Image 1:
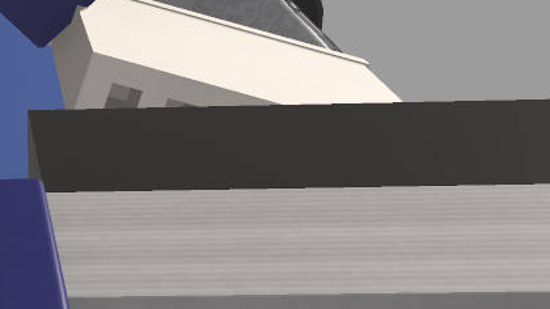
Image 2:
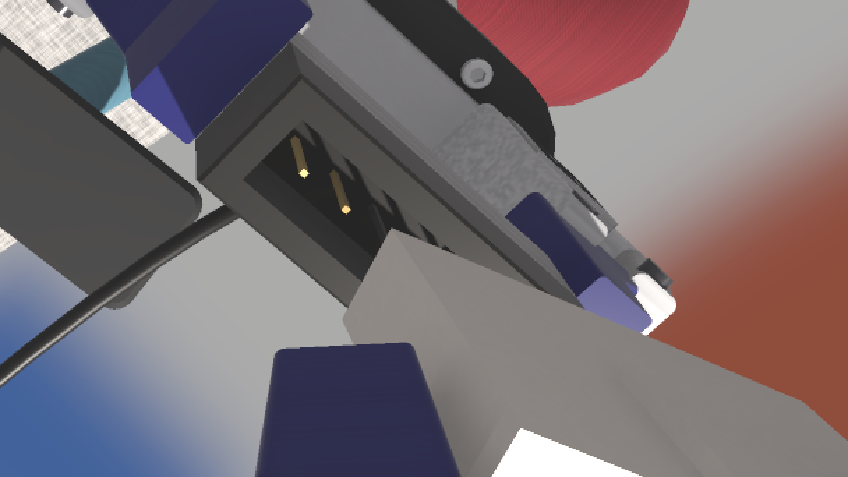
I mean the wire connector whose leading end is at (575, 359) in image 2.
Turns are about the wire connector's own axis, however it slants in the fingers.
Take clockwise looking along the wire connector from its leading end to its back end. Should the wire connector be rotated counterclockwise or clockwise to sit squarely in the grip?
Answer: clockwise
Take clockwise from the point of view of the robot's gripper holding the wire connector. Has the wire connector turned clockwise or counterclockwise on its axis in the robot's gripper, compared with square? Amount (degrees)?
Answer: 29° clockwise
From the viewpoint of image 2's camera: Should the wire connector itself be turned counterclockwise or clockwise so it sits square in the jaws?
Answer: counterclockwise
